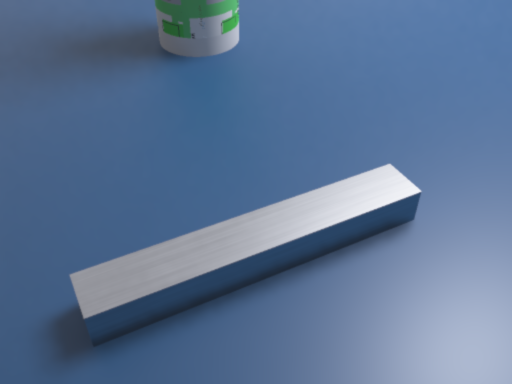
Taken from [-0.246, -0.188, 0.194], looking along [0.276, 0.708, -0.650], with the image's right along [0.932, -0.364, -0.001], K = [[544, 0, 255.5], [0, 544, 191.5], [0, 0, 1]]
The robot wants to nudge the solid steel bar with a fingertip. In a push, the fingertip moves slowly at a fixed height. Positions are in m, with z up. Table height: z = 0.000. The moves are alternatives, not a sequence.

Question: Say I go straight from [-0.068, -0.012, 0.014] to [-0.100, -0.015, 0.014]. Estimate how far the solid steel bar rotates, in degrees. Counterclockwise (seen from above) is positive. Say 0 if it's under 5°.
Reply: 0

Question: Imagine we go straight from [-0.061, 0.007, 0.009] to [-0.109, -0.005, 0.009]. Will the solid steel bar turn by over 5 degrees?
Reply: No.

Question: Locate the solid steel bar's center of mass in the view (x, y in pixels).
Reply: [259, 244]

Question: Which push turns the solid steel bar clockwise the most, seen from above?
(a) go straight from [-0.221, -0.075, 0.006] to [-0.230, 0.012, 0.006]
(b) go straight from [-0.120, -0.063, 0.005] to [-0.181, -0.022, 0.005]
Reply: (a)
